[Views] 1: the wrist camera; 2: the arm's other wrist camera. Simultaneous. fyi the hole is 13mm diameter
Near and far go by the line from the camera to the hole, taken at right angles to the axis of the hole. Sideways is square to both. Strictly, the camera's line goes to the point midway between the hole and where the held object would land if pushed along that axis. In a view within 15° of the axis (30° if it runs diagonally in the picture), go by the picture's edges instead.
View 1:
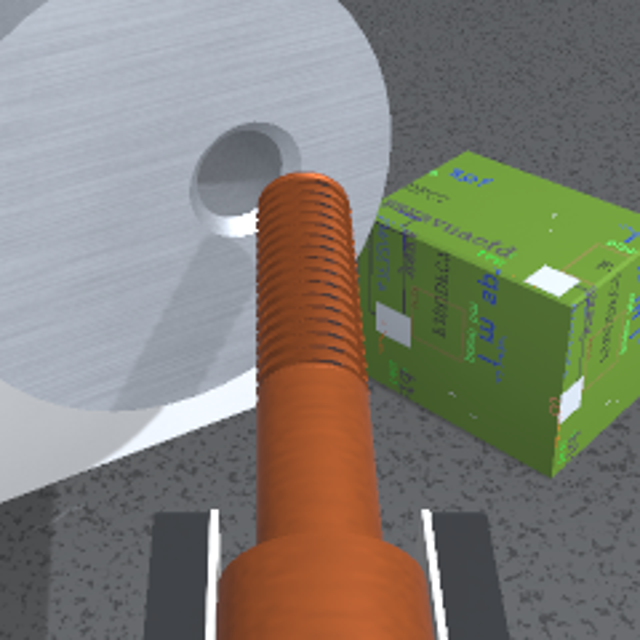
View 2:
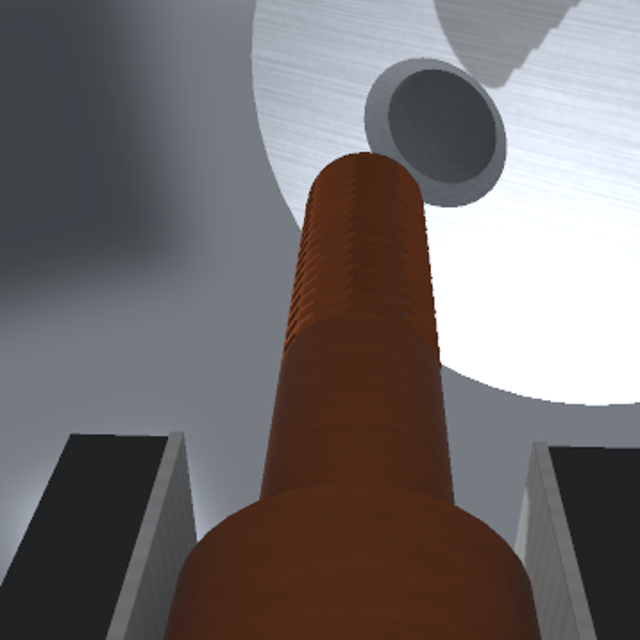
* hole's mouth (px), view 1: (246, 180)
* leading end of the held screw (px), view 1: (303, 205)
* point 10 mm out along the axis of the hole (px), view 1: (282, 212)
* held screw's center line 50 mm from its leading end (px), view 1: (320, 558)
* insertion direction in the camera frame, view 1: [-0.46, -0.44, 0.77]
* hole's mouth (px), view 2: (433, 136)
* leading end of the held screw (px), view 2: (364, 207)
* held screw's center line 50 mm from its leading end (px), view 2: (355, 572)
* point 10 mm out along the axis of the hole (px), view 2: (390, 181)
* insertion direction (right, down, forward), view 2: [0.47, -0.64, 0.60]
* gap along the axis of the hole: 13 mm
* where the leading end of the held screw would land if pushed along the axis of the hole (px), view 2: (420, 149)
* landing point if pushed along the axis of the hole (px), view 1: (256, 165)
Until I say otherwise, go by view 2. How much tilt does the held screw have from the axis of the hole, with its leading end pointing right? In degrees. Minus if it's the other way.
-15
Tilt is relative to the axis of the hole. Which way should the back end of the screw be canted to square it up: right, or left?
It should be canted left.
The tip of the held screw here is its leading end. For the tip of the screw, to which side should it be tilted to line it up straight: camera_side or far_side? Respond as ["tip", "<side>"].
["tip", "camera_side"]
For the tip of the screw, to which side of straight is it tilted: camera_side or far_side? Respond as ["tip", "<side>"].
["tip", "far_side"]
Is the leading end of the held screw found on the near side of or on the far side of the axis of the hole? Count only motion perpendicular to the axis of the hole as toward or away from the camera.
far side
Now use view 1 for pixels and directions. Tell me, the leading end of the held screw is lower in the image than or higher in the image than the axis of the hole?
higher
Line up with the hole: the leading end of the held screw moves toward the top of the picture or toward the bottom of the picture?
down
